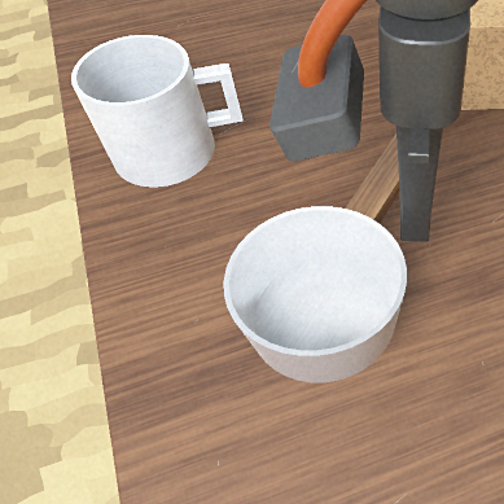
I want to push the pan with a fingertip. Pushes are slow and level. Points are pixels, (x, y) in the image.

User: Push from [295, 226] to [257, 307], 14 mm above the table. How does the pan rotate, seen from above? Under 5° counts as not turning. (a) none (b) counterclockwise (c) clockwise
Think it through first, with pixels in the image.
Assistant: In the image, it goes mostly down.
The center of mass is at [326, 291]. Projected to the push's height, it's at [327, 295].
The push's line passes left of the center of mass.
Pushing down, left of the center of mass, turns it counterclockwise.
Answer: b
